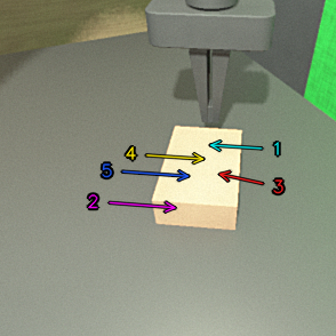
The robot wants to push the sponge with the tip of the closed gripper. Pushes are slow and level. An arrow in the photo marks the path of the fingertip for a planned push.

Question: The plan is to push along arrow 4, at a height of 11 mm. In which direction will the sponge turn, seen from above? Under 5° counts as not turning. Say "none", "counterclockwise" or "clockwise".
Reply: clockwise
